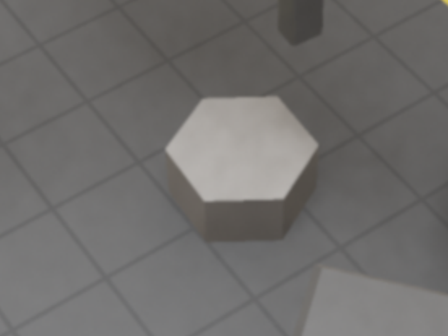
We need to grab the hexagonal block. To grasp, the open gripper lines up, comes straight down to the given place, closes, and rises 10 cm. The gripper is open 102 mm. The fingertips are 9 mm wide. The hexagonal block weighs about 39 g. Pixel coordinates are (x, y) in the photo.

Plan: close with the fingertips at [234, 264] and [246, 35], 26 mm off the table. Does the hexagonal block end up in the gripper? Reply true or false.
false
